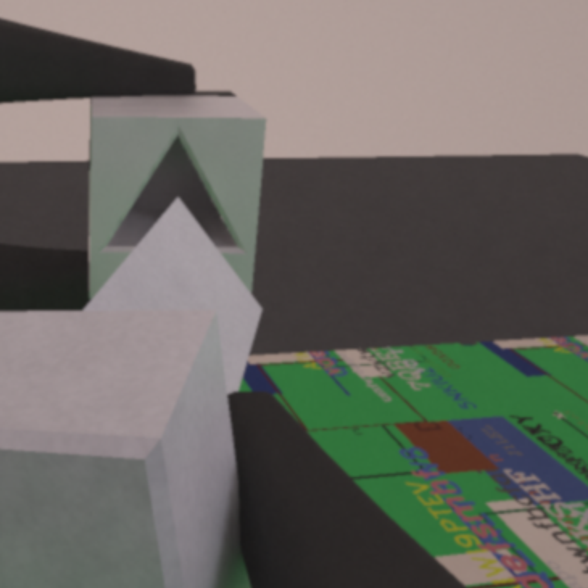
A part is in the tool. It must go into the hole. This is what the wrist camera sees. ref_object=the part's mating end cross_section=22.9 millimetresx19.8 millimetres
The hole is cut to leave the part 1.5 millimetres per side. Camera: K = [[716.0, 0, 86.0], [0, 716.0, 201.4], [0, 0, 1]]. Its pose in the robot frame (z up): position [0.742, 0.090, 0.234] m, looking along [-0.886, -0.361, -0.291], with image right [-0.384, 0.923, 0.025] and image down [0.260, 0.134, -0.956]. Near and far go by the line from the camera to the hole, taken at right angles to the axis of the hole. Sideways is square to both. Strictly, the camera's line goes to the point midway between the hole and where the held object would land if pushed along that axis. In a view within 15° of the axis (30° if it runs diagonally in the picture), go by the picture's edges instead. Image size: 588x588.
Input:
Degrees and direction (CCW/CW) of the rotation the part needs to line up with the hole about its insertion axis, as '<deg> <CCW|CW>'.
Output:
10 CW
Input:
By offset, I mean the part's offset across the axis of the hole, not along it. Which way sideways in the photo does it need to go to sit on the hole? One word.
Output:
right
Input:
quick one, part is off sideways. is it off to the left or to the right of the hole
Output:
to the left
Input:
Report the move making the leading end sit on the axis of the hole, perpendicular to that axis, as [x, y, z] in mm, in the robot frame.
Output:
[-0.5, 1.2, 0.3]
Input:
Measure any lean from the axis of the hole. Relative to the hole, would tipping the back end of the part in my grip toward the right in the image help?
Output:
Yes
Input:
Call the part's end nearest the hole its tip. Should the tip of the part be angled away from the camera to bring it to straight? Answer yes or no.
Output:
no
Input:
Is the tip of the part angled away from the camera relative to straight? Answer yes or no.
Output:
yes
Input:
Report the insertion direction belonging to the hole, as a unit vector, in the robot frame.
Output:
[-0.92, -0.39, 0.00]
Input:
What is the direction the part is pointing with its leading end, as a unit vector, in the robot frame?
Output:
[-1.00, -0.05, 0.01]
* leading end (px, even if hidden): (189, 270)
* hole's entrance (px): (174, 212)
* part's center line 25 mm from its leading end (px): (150, 337)
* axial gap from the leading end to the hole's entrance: 31.3 mm
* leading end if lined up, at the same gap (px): (197, 269)
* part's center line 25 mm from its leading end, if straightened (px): (215, 342)
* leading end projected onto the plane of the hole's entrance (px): (168, 213)
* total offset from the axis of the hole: 1.3 mm
